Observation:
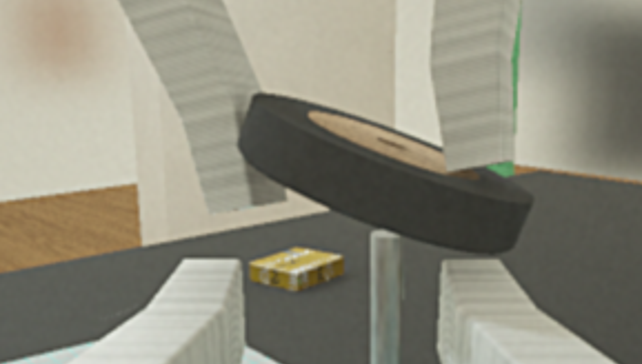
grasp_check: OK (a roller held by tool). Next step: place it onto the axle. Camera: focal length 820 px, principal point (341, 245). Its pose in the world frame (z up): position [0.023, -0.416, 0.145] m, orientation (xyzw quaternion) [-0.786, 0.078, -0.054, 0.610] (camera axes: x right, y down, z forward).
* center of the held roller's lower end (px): (375, 194)
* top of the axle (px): (386, 233)
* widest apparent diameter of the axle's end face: 33 px
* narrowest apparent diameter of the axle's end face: 8 px
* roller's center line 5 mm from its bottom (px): (385, 167)
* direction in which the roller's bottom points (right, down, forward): [-0.34, 0.91, 0.25]
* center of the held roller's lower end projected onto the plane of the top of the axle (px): (375, 243)
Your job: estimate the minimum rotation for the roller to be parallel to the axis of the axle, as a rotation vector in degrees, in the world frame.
[-5, -20, 0]
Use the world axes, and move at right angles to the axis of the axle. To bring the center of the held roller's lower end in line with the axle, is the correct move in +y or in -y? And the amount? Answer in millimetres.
+y, 6.9 mm
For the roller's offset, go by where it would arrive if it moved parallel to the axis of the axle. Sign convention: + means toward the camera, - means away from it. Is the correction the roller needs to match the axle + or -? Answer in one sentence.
The correction is -.
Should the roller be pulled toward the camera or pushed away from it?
pushed
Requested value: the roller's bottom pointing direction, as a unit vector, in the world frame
[-0.34, 0.08, -0.94]
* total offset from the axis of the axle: 7.8 mm
